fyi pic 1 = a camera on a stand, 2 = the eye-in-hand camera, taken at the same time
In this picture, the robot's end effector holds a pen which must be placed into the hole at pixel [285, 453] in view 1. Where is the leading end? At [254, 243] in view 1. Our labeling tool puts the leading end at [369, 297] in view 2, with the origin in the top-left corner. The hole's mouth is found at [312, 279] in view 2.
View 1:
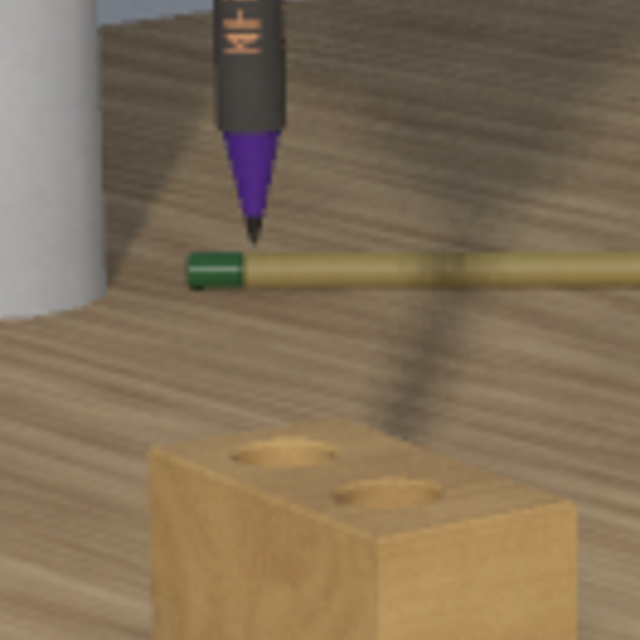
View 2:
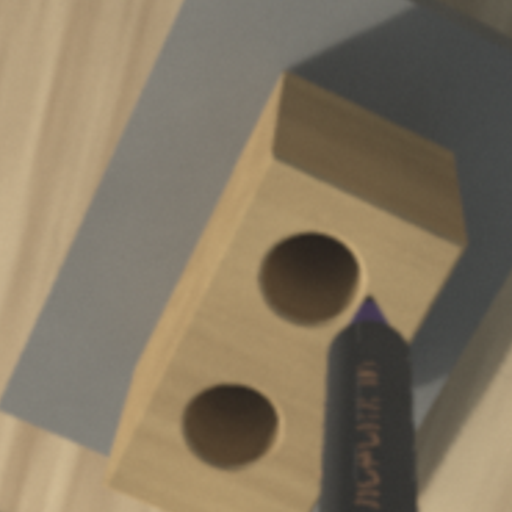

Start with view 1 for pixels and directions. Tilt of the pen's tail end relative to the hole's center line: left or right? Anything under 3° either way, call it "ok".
ok
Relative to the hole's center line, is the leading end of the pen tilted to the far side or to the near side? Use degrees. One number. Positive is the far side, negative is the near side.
0
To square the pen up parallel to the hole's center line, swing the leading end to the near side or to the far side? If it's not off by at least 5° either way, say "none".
none
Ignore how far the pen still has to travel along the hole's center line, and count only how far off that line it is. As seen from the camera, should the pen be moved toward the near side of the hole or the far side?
near
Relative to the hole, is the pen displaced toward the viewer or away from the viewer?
Away from the viewer
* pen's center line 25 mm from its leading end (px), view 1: [250, 70]
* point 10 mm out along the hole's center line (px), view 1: [283, 384]
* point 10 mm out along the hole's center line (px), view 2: [310, 308]
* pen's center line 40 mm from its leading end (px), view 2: [368, 457]
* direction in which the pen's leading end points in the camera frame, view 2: [0.00, -0.45, 0.90]
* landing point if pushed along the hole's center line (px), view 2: [368, 217]
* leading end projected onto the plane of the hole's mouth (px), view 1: [258, 433]
